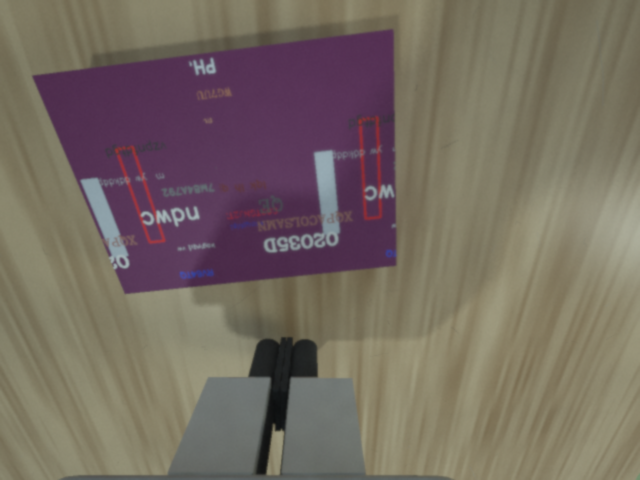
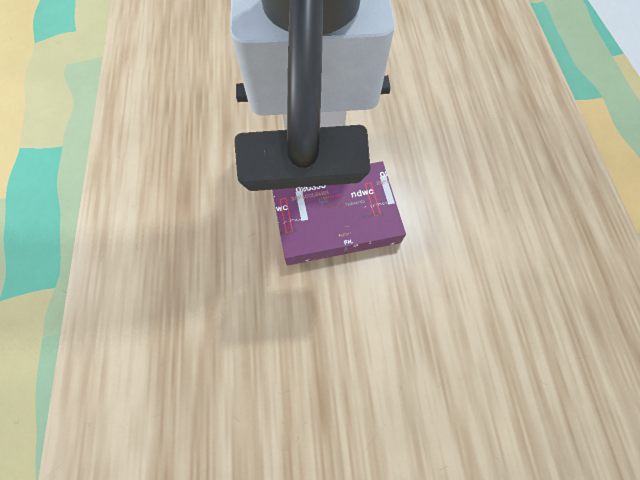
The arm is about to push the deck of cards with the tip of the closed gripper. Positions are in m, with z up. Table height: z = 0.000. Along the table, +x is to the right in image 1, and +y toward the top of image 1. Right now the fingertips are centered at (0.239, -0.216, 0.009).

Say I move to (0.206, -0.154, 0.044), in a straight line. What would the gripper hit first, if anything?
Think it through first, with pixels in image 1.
Path of the gripper's tip: (287, 355) to (103, 254)
Height above the table: 0.009 m to 0.044 m
Nothing is in the way.
Answer: Nothing

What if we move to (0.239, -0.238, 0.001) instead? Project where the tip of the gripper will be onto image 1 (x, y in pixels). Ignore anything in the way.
(291, 379)

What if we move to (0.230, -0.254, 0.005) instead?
(273, 412)
